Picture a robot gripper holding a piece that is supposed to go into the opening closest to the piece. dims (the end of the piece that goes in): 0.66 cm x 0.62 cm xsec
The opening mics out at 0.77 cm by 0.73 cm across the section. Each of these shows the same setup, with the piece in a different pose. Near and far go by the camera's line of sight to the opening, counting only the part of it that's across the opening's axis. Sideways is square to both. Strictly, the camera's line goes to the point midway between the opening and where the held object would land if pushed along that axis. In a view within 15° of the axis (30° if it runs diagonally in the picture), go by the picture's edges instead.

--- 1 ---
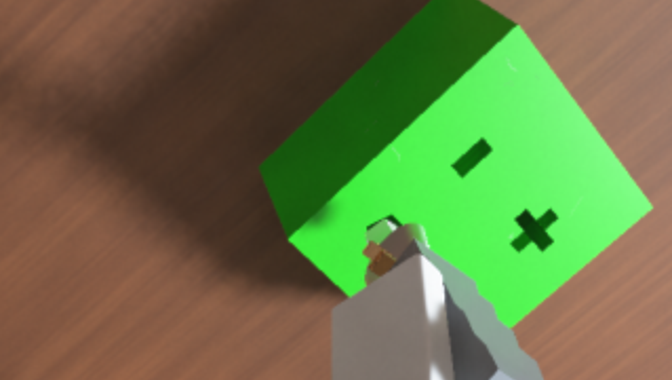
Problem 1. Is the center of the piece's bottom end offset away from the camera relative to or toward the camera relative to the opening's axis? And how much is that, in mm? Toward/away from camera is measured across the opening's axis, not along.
Toward, 4 mm
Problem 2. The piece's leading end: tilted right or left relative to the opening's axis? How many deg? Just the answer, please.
0°
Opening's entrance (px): (386, 235)
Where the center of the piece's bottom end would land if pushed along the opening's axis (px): (371, 218)

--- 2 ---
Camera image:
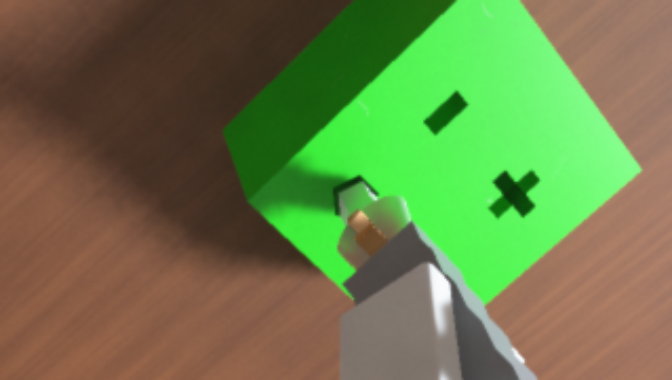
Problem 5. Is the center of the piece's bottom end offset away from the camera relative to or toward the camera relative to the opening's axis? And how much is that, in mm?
0 mm
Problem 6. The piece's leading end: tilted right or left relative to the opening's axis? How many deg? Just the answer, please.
0°
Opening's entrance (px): (354, 198)
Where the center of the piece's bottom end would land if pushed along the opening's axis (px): (354, 198)

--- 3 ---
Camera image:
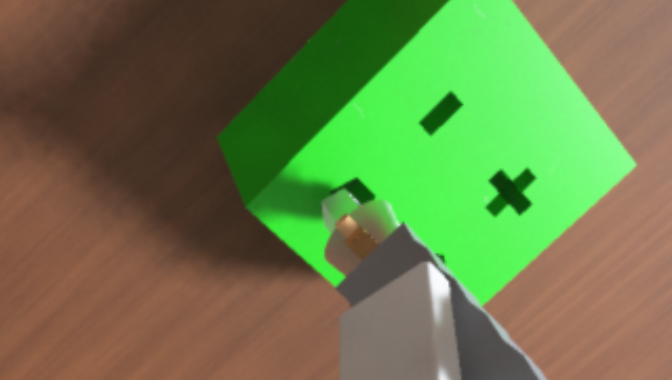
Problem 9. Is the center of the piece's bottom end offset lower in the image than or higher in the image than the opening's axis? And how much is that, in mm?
0 mm
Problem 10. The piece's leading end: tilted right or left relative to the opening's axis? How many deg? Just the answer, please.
Left, 2°
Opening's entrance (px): (351, 201)
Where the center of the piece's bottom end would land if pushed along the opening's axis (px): (336, 204)

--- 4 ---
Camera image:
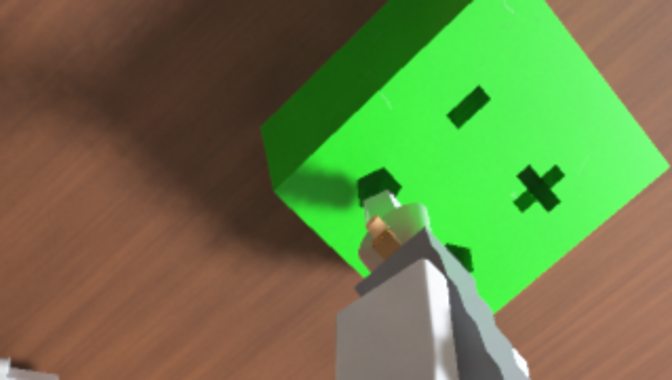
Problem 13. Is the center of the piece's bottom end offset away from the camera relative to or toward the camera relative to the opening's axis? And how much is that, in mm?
Away, 1 mm
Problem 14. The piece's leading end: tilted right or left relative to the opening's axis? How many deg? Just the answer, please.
0°
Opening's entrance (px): (378, 190)
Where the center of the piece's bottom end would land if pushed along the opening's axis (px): (376, 198)
